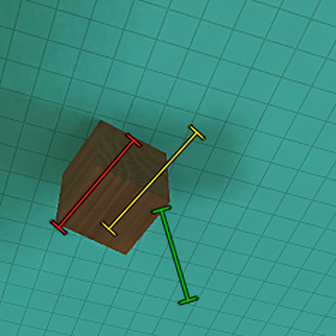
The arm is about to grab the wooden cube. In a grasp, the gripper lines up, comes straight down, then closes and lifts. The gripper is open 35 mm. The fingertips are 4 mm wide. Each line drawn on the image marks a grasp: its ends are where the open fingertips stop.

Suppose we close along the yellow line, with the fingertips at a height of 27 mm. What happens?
The fingers miss it, and close on air.
